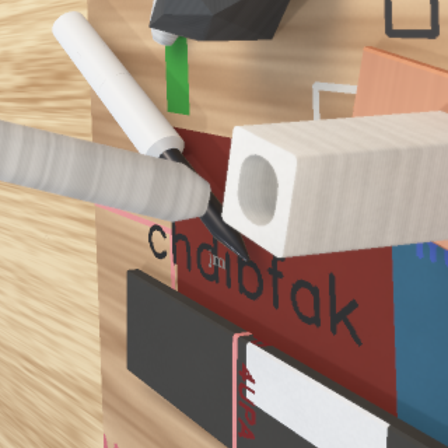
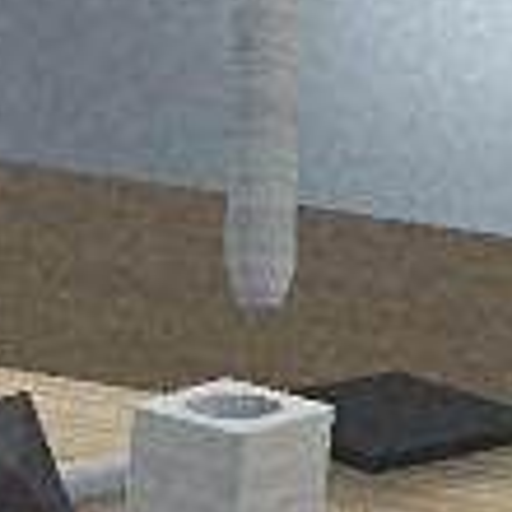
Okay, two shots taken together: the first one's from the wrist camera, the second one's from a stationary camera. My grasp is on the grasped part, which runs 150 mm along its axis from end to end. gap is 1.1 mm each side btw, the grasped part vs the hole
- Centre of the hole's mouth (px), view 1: [257, 190]
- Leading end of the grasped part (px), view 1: [202, 198]
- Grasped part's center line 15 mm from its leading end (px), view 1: [103, 175]
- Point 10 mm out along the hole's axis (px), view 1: [198, 195]
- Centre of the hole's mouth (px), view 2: [234, 405]
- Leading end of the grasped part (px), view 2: [259, 305]
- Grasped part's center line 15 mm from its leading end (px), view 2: [262, 153]
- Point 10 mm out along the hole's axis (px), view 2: [244, 306]
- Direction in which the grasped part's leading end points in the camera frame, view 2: [0.00, 0.98, -0.17]
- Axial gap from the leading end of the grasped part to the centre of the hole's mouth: 10.4 mm
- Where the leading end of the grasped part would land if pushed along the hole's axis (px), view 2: [249, 409]
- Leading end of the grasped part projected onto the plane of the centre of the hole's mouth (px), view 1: [264, 193]
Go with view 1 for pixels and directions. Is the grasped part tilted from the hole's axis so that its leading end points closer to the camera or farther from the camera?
Closer
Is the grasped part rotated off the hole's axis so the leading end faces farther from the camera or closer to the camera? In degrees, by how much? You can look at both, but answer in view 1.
7° closer
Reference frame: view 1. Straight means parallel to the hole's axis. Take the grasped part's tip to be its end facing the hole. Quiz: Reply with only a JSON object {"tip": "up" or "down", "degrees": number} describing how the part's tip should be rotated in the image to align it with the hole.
{"tip": "up", "degrees": 18}
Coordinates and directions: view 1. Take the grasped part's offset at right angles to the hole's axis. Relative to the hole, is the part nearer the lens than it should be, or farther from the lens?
Nearer
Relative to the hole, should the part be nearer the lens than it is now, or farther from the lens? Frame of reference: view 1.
Farther
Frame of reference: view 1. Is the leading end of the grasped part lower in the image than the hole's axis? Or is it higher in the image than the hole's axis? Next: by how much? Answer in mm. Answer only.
0.5 mm lower
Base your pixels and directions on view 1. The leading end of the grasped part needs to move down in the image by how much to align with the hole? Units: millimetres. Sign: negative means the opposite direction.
-0.5
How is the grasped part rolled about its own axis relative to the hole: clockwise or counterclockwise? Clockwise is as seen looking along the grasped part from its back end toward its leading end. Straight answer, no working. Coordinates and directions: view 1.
Counterclockwise
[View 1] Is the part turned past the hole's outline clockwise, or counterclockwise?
counterclockwise
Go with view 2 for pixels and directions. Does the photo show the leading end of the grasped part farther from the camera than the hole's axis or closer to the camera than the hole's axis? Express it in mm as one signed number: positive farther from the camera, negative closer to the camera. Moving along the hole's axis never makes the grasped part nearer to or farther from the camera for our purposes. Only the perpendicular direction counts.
-0.7
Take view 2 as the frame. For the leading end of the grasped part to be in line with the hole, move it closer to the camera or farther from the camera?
Farther
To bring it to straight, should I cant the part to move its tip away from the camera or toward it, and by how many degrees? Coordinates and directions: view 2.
Tip away from the camera, 19°
